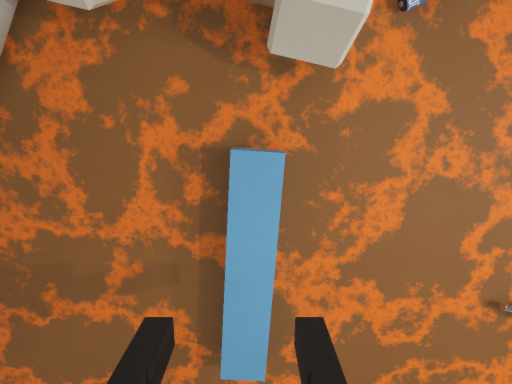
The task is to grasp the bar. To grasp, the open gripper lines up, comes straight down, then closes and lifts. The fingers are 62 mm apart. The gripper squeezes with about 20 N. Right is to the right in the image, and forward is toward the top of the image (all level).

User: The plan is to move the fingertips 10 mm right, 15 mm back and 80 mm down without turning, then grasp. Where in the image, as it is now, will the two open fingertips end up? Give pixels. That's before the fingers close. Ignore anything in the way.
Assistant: [215, 274] and [292, 274]

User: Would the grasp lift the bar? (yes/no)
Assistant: yes
